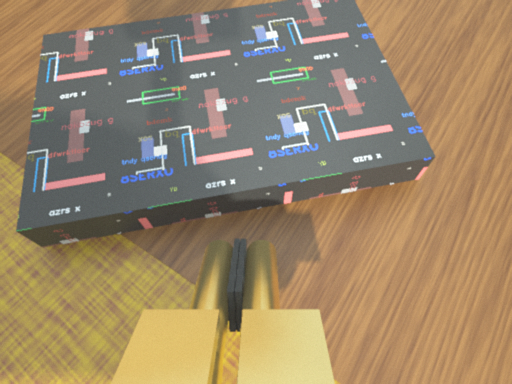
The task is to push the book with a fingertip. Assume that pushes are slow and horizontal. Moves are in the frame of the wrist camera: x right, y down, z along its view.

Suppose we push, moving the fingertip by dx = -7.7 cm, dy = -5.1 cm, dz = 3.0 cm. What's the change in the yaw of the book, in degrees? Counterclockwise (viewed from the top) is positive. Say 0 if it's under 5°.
-28

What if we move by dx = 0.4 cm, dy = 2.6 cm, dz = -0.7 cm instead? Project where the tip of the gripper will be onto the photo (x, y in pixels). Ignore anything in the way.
[249, 322]

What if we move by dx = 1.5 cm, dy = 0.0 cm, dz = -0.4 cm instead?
[277, 258]
